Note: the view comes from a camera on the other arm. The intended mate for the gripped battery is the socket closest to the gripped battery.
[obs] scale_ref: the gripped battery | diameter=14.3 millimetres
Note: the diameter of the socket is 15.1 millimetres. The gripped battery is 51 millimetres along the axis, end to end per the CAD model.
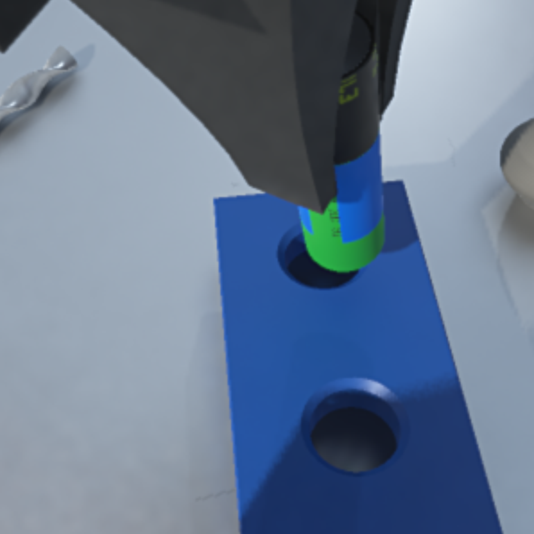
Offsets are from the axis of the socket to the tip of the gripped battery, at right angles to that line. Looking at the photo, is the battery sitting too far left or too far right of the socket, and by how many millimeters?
Too far right, 4 mm
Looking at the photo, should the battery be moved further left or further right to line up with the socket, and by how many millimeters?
Further left, 4 mm
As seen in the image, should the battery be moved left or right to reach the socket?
Left
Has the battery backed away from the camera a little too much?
No
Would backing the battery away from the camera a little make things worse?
No
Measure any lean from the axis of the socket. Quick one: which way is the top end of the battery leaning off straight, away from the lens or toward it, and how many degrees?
Toward the lens, 9.7°
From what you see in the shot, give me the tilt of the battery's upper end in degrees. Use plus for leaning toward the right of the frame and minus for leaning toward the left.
-5.5°
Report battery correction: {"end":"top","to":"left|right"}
{"end":"top","to":"right"}
